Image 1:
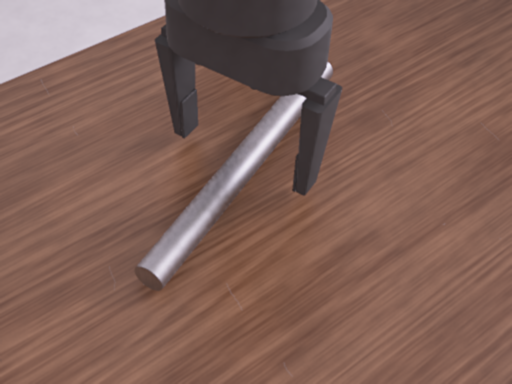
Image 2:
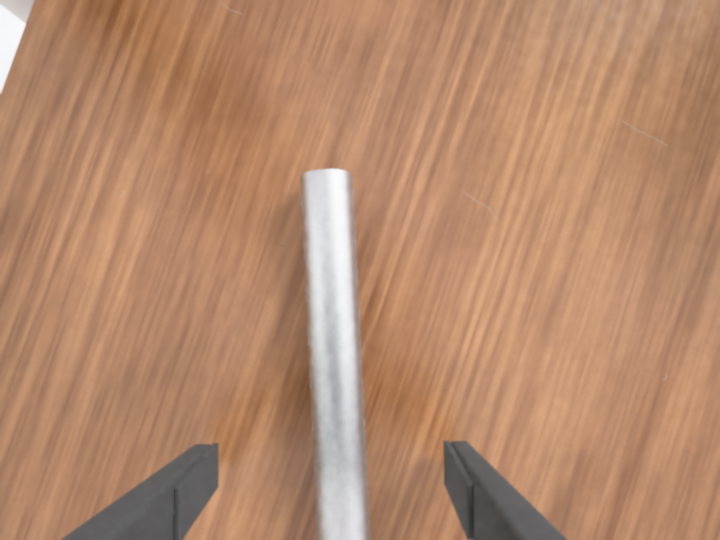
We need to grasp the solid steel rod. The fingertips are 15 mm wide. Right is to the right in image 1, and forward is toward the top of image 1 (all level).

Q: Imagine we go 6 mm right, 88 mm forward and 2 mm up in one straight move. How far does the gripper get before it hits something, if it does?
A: About 60 mm
